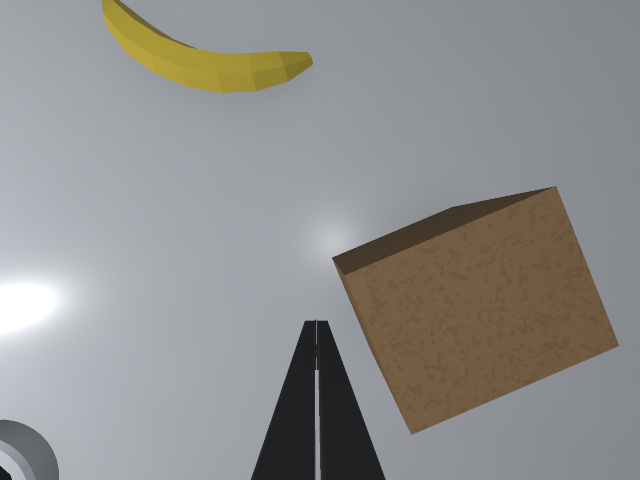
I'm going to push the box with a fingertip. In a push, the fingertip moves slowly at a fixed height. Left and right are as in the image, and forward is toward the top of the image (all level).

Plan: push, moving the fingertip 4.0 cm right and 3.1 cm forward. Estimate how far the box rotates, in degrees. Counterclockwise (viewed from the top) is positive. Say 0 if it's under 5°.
-14
